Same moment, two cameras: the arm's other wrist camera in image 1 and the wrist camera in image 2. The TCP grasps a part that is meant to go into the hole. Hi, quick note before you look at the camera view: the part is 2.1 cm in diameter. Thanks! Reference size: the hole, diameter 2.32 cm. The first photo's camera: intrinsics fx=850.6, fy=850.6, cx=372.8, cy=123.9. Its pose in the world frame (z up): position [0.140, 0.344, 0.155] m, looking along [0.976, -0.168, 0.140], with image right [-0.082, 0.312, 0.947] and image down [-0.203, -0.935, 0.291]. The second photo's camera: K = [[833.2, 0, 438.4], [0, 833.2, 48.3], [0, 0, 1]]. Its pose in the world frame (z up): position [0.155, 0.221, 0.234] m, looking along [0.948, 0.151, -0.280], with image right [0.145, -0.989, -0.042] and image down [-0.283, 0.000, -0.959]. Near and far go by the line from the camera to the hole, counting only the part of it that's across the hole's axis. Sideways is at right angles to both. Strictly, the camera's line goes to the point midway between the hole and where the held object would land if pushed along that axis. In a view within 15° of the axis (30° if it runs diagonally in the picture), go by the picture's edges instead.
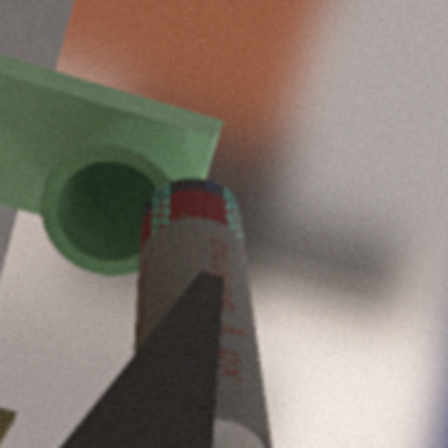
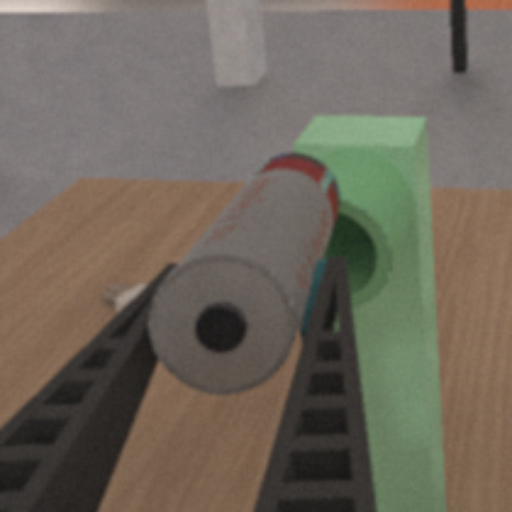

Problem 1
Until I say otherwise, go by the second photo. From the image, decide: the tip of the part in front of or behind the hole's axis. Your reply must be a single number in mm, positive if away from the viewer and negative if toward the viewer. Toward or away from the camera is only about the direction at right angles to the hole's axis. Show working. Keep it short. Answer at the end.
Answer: The second photo: tip at (294, 197), hole at (329, 254)
The first photo: tip at (191, 219), hole at (110, 211)
Let g be the gap along the axis, d the offset away from the second photo's camera, and s the offset to the right in the second photo
s ≈ -13.8 mm
In the second photo it looks -7.4 mm out along the axis: 0.56 g + 0.83 d + 0.05 s = -7.4
In the first photo it looks 14.8 mm across the axis (right is positive): -0.97 d - 0.23 s = 14.8
Solving: g = 5.8 mm, d = -12.0 mm
=> -12.0
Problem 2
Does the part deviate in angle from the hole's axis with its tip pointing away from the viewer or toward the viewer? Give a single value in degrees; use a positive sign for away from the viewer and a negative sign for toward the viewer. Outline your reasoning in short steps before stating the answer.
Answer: If it were straight, the part would be seen about 32° from end-on
It's seen about 17° from end-on
Its back end leans 32 - 17 = 15° toward the viewer, so its tip points away from the viewer
=> 15
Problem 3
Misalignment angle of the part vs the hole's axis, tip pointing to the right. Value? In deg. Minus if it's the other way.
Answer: -2
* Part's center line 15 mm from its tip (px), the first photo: (192, 258)
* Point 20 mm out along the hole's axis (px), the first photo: (88, 242)
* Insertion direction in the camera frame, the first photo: [-0.08, -0.20, 0.98]
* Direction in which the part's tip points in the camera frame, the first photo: [-0.21, -0.42, 0.88]
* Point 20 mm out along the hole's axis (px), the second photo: (304, 302)
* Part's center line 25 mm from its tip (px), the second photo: (275, 231)
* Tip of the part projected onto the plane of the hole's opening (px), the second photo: (301, 186)
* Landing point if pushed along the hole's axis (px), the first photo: (194, 211)
